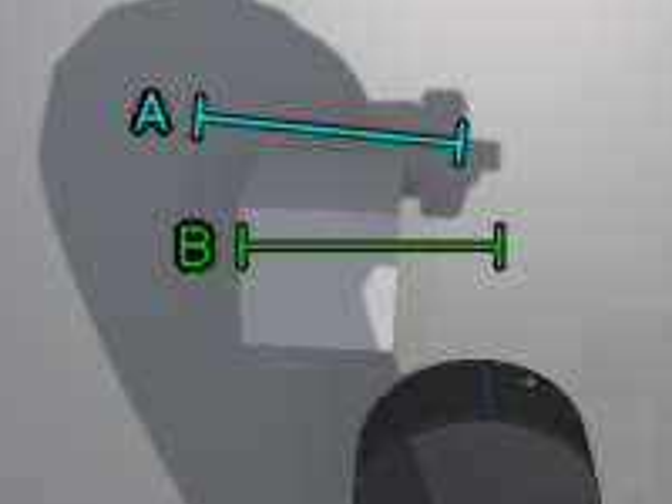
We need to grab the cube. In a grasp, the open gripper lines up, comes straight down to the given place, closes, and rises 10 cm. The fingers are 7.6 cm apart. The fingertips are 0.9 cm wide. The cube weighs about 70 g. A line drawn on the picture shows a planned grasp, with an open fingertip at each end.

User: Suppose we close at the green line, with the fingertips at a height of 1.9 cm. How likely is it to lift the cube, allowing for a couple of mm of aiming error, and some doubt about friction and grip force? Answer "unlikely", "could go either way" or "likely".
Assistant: likely
